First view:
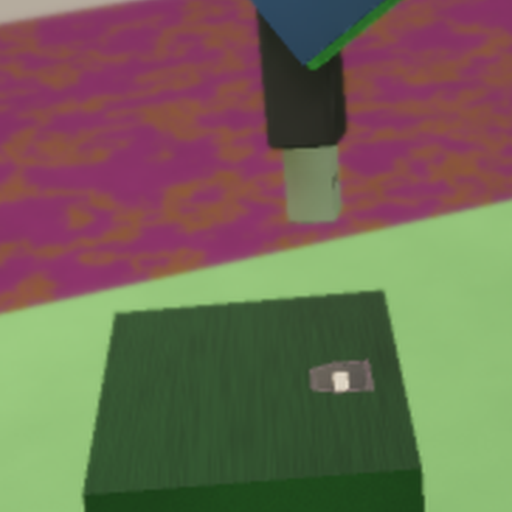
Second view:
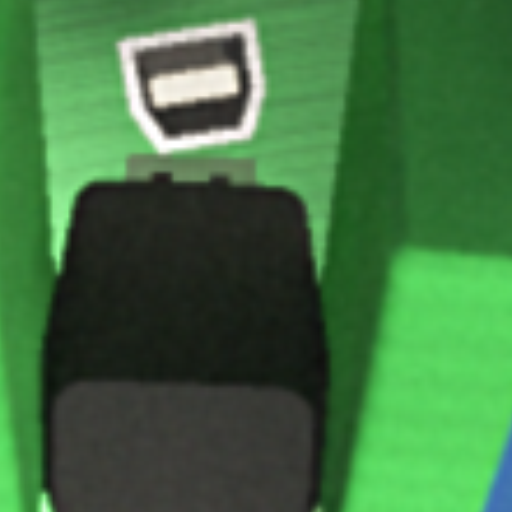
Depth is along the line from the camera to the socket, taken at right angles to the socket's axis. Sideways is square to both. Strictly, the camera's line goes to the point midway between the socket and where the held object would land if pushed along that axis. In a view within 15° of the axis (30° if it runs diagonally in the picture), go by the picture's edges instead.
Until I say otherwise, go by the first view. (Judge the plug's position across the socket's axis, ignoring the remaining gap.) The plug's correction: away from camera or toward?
Toward the camera.
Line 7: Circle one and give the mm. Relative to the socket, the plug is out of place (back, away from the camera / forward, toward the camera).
Back, away from the camera, 5 mm
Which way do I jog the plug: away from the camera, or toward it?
toward
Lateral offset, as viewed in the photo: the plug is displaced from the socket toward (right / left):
Left
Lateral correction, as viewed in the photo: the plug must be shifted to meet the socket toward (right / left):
Right
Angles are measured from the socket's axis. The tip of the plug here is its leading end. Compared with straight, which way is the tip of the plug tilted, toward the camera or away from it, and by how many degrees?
Toward the camera, 9.1°
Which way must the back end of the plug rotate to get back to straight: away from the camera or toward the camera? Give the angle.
Toward the camera, 9.1°
